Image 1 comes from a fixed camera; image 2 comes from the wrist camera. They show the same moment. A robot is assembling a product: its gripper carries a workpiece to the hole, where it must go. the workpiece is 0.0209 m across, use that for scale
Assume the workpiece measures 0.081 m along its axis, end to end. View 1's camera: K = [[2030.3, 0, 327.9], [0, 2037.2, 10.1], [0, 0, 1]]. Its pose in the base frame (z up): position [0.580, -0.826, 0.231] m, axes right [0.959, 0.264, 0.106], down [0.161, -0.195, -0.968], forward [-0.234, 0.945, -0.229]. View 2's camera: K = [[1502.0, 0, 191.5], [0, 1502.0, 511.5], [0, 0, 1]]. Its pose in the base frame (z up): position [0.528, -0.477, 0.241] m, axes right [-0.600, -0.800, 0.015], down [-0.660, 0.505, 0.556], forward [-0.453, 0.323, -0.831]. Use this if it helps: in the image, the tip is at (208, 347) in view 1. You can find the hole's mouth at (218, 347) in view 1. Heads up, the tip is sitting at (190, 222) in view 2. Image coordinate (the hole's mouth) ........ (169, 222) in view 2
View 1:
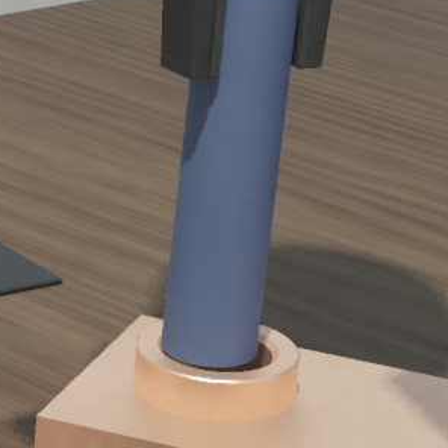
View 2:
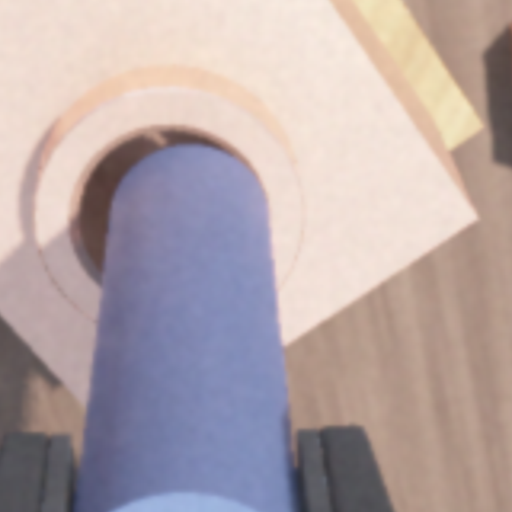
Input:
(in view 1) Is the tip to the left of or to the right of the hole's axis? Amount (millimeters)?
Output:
Left, 2 mm
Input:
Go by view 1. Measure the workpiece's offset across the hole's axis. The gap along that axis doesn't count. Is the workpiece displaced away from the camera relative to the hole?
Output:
No
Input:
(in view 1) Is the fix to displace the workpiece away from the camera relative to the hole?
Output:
Yes
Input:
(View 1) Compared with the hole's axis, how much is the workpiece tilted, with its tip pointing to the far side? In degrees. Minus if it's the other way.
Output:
-1
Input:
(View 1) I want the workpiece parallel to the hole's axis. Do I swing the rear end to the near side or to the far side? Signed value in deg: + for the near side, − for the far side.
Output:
+1
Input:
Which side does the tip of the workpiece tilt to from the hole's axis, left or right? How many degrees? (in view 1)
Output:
Left, 1°
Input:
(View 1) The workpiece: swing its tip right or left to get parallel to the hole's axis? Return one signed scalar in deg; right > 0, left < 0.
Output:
+1
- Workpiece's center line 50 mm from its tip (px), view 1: (234, 126)
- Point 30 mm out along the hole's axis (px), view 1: (231, 216)
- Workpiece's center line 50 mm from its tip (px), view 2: (187, 415)
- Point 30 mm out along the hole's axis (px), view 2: (169, 326)
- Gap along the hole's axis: 0 mm
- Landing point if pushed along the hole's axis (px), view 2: (190, 221)
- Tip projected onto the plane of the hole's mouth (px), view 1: (208, 349)
